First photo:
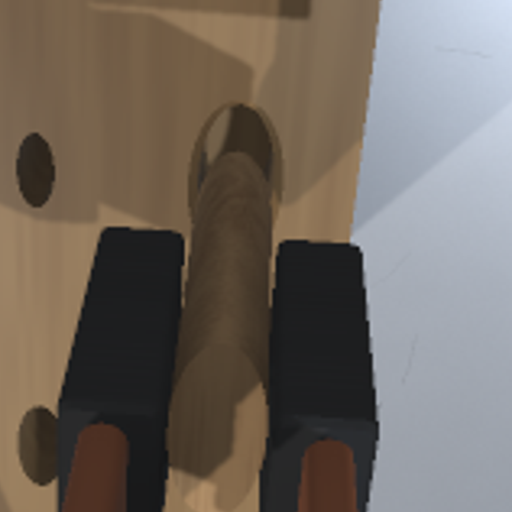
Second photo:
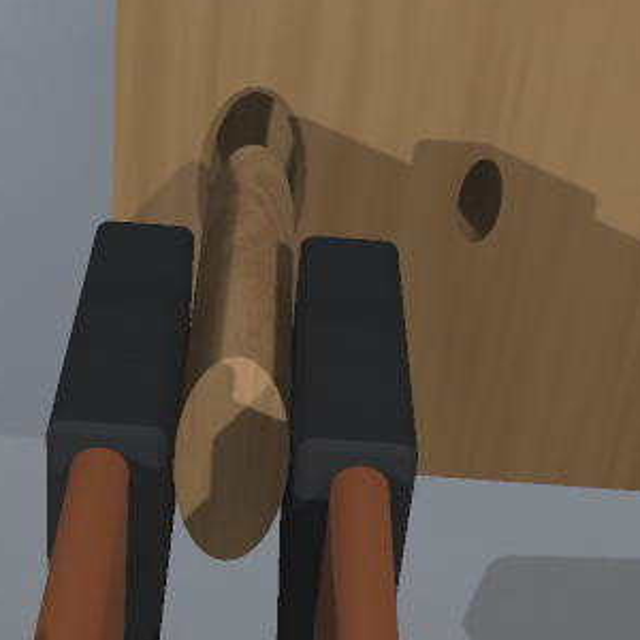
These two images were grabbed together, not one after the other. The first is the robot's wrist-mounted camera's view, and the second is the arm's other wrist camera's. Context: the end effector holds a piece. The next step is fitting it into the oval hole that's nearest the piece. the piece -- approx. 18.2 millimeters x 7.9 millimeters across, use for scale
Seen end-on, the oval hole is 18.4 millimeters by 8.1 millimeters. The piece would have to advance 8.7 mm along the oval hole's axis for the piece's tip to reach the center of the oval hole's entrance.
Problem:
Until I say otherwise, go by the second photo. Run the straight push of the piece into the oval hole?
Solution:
Yes. It's lined up and straight, so slide it straight in.

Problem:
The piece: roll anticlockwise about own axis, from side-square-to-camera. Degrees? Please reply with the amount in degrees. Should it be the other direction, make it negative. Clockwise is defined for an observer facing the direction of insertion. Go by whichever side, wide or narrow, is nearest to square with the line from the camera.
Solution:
0
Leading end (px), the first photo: (232, 230)
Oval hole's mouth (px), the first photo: (235, 185)
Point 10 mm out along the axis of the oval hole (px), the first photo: (231, 237)
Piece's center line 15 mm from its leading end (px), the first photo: (225, 323)
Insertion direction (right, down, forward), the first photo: [0.03, -0.48, 0.87]
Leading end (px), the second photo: (248, 235)
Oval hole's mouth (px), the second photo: (251, 184)
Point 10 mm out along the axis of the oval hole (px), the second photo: (247, 244)
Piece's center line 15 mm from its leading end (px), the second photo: (240, 339)
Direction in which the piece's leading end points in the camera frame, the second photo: [0.02, -0.47, 0.88]
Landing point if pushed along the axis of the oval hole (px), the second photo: (251, 184)
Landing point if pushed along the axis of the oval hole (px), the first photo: (235, 185)
